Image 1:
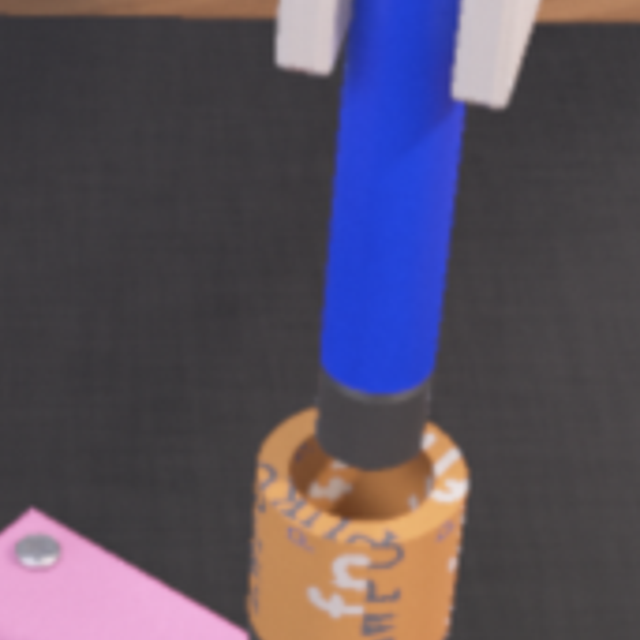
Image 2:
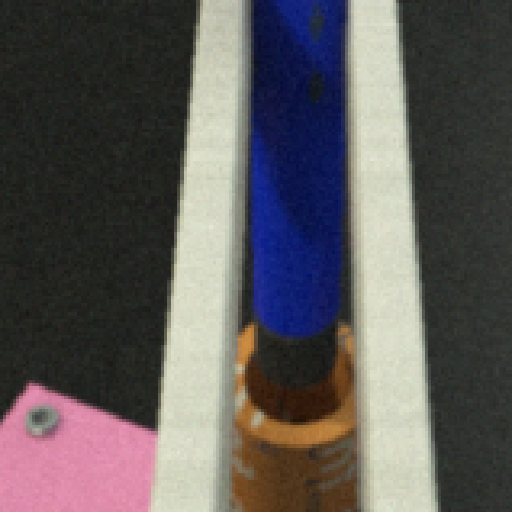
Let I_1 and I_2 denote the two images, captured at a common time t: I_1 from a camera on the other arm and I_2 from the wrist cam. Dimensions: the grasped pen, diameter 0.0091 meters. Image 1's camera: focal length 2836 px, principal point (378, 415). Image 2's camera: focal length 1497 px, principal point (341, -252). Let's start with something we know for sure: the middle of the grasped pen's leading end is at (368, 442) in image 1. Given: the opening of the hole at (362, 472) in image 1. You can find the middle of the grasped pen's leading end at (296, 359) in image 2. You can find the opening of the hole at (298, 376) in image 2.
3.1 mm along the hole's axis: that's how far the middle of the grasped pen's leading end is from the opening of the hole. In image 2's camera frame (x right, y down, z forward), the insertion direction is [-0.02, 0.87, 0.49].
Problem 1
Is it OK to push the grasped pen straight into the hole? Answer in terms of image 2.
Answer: Yes. It's lined up and straight, so slide it straight in.
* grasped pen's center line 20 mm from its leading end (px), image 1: (388, 249)
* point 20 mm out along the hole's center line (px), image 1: (381, 282)
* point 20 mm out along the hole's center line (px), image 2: (299, 247)
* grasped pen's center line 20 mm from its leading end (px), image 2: (297, 228)
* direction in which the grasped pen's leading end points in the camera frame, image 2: [-0.02, 0.87, 0.49]
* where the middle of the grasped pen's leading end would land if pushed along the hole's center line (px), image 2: (296, 378)
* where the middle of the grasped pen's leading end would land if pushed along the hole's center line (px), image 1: (365, 470)
